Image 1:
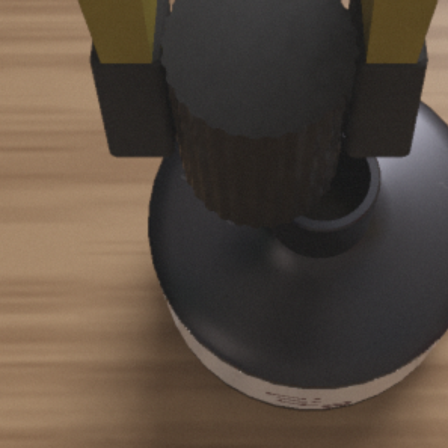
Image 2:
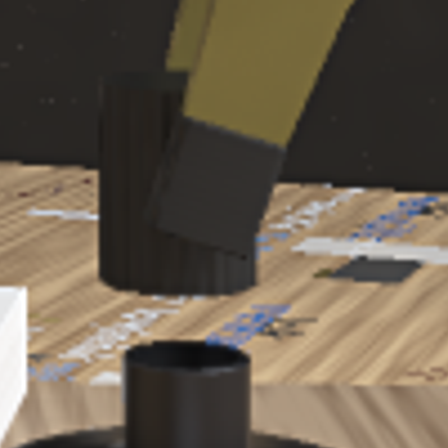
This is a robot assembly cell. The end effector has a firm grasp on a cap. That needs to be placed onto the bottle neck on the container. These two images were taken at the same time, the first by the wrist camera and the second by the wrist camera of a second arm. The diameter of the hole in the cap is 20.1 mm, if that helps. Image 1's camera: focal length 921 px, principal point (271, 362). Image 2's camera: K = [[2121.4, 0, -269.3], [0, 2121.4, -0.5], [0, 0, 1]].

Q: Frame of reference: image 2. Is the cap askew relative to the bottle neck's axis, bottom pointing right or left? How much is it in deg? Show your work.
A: Bottom at (177, 280)
30 mm back along its center line: (177, 89)
If it were straight, that would be at (177, 89)
The difference has a component of 0.1 px left
At about 6.62 px/mm, that's 0.1 / 6.62 = 0.0 mm
Its upper end leans asin(0.0 / 30) = 0° that way
Answer: 0°
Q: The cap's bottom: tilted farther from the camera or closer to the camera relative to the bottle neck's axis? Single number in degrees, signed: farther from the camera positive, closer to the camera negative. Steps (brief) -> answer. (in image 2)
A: If it were straight, the cap would be seen about 77° from end-on
It's seen about 77° from end-on
Its upper end leans 77 - 77 = 0°
Answer: 0
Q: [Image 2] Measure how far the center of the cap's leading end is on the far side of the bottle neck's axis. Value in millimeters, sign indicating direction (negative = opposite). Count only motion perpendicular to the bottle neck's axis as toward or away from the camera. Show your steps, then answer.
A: Image 2: bottom at (177, 280), bottle neck at (185, 354)
Image 1: bottom at (259, 154), bottle neck at (323, 176)
Let g be the gap along the axis, d the offset away from image 2's camera, and s the offset to the right in image 2
s ≈ -1.2 mm
In image 2 it looks 11.4 mm out along the axis: 0.97 g + 0.25 d = 11.4
In image 1 it looks -10.3 mm across the axis (right is positive): -1.0 d - 0.06 s = -10.3
Solving: g = 9.1 mm, d = 10.4 mm
Answer: 10.4
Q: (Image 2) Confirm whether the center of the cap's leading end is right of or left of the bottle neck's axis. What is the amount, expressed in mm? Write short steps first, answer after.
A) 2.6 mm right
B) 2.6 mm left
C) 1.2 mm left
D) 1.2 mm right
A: Bottom at (177, 280), bottle neck at (185, 354)
Gap along the axis ≈ 9.1 mm
Pushed straight on, it lands at (178, 337)
Its miss has a component of 7.8 px left
Scale that way ≈ 6.66 px/mm
Offset = 7.8 / 6.66 = 1.2 mm
Answer: C
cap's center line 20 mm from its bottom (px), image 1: (259, 91)
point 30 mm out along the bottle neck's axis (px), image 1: (337, 87)
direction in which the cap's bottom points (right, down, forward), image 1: [-0.01, 0.20, 0.98]
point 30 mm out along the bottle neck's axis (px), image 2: (185, 158)
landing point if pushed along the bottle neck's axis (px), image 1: (260, 177)
